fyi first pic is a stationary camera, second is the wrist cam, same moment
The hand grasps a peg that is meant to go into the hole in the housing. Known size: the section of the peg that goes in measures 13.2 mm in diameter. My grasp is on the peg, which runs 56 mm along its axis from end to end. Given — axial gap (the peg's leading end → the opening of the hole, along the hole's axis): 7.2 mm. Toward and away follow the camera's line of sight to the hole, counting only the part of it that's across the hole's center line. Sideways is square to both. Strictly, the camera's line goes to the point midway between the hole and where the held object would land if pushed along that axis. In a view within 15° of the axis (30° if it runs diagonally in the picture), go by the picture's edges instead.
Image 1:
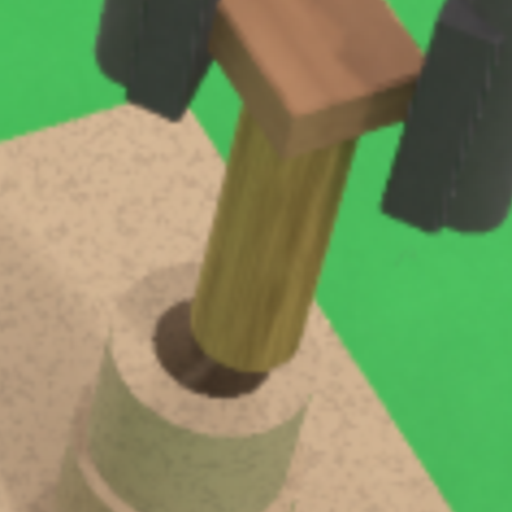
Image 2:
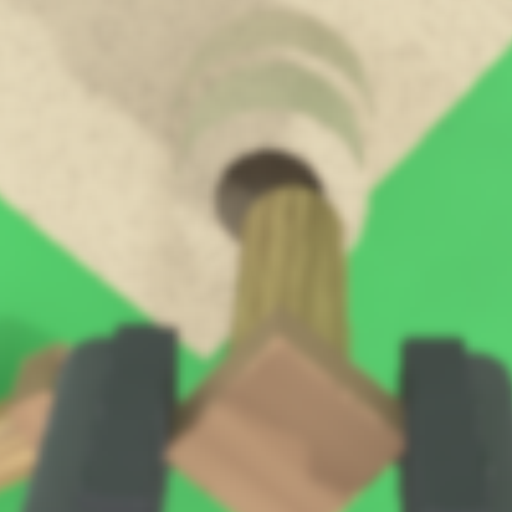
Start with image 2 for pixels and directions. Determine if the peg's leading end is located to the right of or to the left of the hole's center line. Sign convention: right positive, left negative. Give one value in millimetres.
3.2

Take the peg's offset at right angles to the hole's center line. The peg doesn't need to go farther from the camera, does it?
No, it doesn't.

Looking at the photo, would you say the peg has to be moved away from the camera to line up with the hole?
No
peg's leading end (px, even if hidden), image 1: (244, 332)
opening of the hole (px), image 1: (213, 347)
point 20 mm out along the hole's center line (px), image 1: (239, 250)
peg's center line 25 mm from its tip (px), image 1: (277, 206)
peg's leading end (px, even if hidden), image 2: (293, 232)
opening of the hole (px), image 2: (269, 200)
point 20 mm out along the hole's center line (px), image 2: (266, 262)
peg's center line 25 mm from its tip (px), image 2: (290, 316)
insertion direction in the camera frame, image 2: [0.12, -0.27, 0.96]
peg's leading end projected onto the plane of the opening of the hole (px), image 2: (294, 210)
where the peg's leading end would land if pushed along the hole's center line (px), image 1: (234, 366)

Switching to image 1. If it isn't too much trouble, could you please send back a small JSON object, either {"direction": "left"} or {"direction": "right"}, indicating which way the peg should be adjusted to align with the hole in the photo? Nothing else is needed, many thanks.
{"direction": "left"}

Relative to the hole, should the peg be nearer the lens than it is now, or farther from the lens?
Farther
